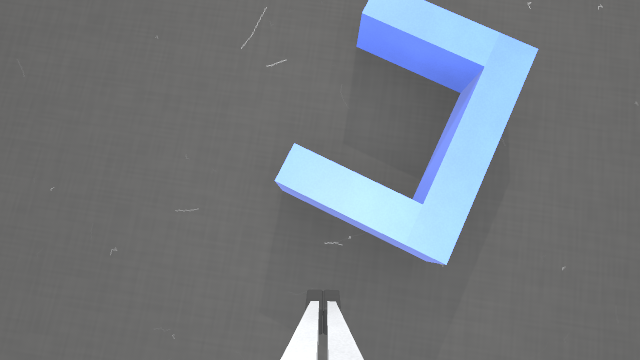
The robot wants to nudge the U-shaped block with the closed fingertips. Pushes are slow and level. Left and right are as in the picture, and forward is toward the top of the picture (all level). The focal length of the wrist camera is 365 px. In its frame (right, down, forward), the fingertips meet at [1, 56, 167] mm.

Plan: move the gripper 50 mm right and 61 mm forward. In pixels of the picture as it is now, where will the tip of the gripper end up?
[425, 170]

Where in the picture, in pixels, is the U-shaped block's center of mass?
[420, 131]

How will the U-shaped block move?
It slides, and turns counterclockwise by about 10° (seen from above).

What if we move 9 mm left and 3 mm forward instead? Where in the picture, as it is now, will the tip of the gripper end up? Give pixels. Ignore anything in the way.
[302, 293]

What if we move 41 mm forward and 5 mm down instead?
[323, 213]
